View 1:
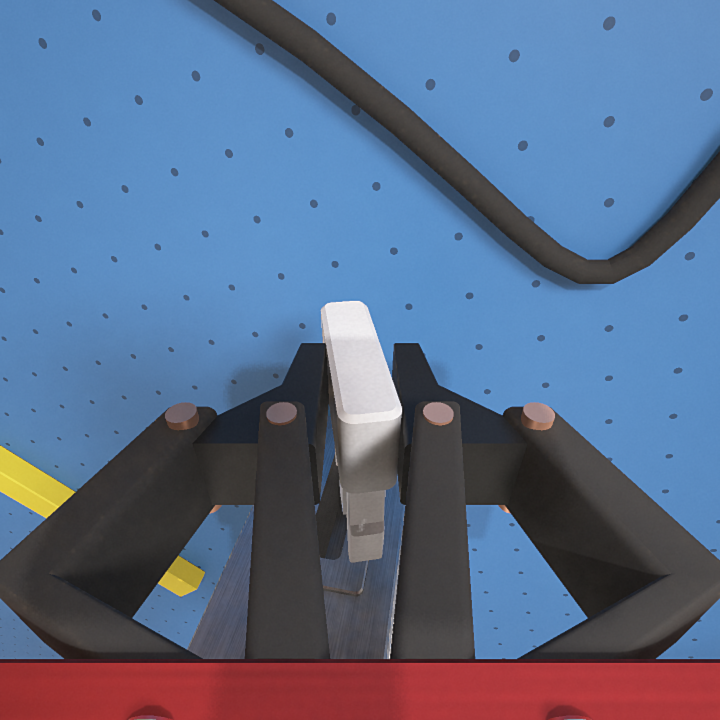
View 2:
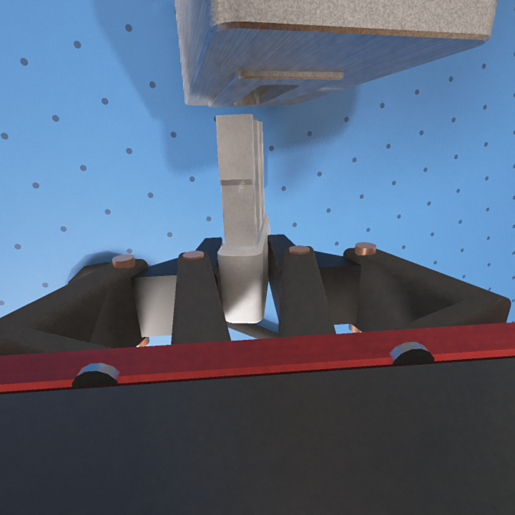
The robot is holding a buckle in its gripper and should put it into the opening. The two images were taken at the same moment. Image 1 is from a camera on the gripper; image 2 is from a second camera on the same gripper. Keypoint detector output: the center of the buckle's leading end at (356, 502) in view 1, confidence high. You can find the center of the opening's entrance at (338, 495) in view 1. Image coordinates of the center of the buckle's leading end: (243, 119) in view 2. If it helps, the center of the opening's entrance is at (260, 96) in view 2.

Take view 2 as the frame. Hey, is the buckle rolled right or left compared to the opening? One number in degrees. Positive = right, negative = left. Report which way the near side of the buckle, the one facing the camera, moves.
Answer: -20
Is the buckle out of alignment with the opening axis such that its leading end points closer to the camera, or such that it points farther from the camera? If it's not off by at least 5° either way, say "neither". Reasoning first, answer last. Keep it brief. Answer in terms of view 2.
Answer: If it were straight, the buckle would be seen about 86° from end-on
It's seen about 86° from end-on
Its tail end leans 86 - 86 = 0°
Answer: neither
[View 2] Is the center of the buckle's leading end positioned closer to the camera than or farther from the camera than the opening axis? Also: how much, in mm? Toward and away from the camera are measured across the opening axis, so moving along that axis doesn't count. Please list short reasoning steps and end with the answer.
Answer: View 2: leading end at (243, 119), opening at (260, 96)
View 1: leading end at (356, 502), opening at (338, 495)
Let g be the gap along the axis, d the offset away from view 2's camera, and s the offset to the right in view 2
s ≈ -4.6 mm
In view 2 it looks 4.9 mm out along the axis: 0.99 g + 0.12 d = 4.9
In view 1 it looks -1.9 mm out along the axis: 0.6 g + 0.8 d + 0.02 s = -1.9
Solving: g = 5.7 mm, d = -6.6 mm
Answer: closer, 6.6 mm
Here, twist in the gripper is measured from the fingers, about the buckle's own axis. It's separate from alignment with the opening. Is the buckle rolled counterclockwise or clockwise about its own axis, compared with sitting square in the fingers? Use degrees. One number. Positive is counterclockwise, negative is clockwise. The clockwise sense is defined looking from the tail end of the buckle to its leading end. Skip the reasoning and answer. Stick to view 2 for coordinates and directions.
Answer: 9
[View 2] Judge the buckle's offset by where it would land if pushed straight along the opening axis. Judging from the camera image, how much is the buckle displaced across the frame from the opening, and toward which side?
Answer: 4.6 mm toward the left
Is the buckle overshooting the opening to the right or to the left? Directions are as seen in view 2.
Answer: left
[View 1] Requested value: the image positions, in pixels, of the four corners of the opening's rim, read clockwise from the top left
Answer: (337, 444), (366, 448), (339, 561), (303, 554)
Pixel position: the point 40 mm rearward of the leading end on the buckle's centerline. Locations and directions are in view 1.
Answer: (355, 377)
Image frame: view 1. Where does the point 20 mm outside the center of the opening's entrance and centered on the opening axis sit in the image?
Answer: (336, 444)
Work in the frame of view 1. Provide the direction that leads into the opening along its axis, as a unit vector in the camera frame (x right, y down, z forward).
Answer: [0.00, 0.81, 0.59]
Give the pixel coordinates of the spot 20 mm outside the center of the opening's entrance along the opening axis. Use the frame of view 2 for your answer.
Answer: (262, 174)
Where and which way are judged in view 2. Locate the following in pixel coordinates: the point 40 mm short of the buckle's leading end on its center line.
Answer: (249, 267)
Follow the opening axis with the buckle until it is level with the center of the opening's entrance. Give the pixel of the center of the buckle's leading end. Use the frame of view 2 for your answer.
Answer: (242, 93)
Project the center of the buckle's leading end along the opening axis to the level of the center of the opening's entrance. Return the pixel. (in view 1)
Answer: (356, 515)
